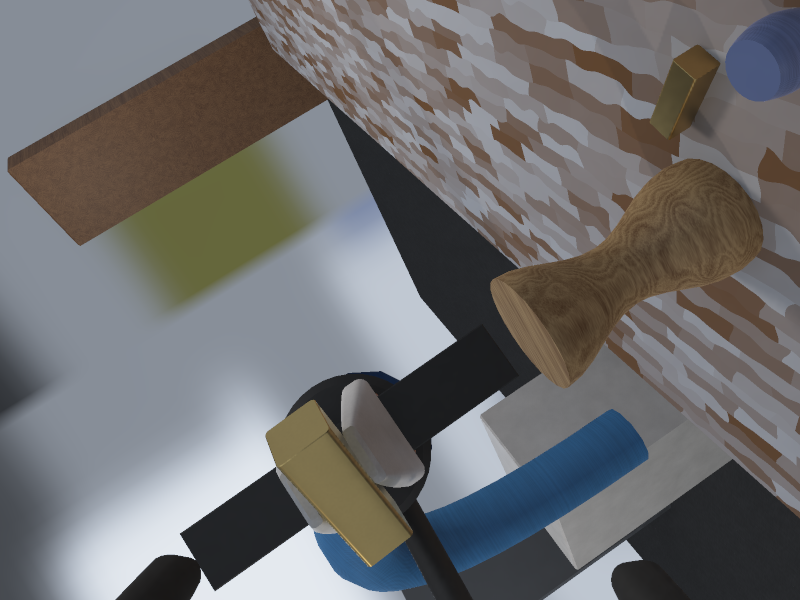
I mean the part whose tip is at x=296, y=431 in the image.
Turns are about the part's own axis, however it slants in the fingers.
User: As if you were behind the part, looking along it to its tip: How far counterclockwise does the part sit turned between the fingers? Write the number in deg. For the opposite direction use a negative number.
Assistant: -2
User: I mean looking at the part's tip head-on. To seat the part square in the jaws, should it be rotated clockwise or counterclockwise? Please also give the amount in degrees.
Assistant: Clockwise, 2°
